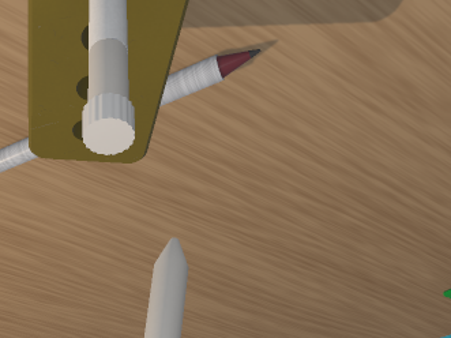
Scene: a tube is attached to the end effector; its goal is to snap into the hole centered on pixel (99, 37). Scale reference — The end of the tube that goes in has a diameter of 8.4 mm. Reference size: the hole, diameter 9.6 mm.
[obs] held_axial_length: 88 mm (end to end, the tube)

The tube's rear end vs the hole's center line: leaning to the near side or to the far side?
Far side
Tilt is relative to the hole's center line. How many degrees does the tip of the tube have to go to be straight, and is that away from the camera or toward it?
3°, away from the camera
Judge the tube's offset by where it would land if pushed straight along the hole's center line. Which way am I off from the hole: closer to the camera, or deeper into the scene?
Deeper into the scene.
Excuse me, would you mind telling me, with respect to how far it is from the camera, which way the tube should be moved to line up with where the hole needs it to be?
Nearer the camera
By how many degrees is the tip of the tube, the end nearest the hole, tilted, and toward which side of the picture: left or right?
9° to the right
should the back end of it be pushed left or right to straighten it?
right
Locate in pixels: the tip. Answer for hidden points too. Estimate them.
(174, 239)
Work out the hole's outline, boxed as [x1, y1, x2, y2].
[81, 21, 118, 53]
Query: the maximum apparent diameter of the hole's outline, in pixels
37
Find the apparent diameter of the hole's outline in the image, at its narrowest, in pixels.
32
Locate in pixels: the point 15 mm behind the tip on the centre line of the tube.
(167, 294)
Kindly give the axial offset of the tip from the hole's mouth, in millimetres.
50.9
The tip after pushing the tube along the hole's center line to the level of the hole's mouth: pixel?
(165, 89)
